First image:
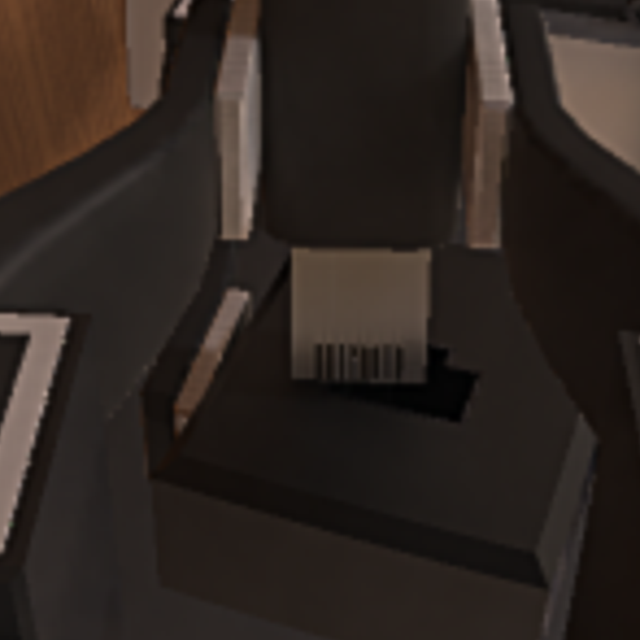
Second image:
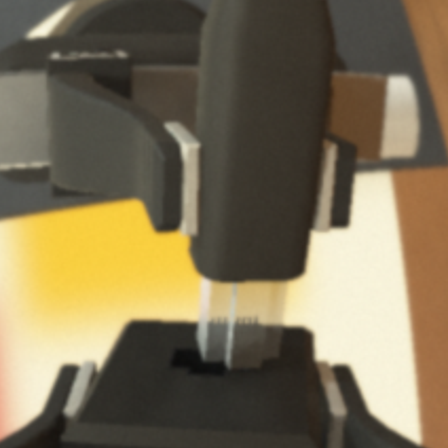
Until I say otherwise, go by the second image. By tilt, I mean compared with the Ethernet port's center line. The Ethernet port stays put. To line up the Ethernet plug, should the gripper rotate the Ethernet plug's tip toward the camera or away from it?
Rotate the tip 8° toward the camera.
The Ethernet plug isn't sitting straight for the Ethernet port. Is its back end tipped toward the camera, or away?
Toward
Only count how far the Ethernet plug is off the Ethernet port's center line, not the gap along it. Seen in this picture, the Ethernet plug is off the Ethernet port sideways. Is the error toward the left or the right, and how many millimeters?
Toward the right, 4.3 mm
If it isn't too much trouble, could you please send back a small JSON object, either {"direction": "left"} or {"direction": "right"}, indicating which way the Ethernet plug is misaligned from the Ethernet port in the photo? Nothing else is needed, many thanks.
{"direction": "right"}
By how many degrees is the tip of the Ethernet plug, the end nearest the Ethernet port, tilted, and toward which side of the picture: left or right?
4° to the left
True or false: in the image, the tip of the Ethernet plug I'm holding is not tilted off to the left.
False
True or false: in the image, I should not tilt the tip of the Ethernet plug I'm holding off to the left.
True
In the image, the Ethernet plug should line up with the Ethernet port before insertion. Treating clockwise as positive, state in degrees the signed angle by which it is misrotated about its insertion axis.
-17°
